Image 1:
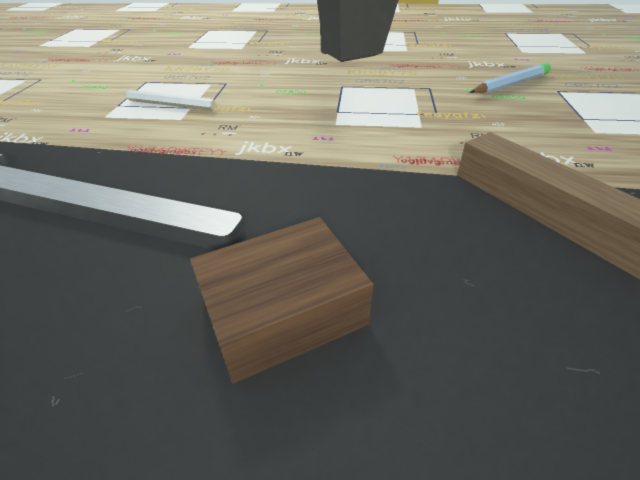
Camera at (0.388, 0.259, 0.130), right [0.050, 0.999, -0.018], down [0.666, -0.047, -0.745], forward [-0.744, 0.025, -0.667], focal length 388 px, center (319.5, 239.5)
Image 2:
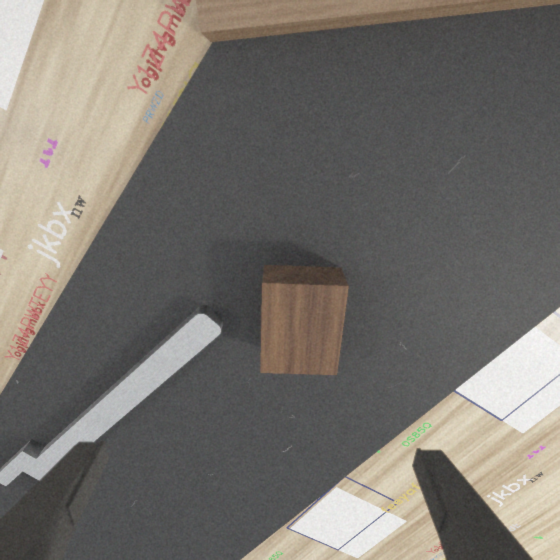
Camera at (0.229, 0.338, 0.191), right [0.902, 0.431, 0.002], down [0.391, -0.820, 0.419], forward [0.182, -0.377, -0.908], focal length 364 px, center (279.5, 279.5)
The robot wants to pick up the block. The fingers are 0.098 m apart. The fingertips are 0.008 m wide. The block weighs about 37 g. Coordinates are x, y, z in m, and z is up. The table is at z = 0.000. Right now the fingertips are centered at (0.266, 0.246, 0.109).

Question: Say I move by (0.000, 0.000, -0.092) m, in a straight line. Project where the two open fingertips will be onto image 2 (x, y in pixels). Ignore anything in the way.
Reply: (179, 307) and (357, 312)

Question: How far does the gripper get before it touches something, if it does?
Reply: All the way

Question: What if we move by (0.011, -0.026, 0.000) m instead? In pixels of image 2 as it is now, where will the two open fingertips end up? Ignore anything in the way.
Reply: (118, 506) and (397, 512)

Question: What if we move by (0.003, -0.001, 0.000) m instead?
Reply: (116, 455) and (420, 462)

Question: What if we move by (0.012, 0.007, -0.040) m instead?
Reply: (180, 365) and (415, 371)

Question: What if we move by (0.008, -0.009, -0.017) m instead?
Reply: (142, 433) and (404, 439)

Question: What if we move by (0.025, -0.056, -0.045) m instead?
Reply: (166, 460) and (361, 464)

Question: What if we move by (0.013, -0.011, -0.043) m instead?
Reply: (171, 391) and (391, 396)
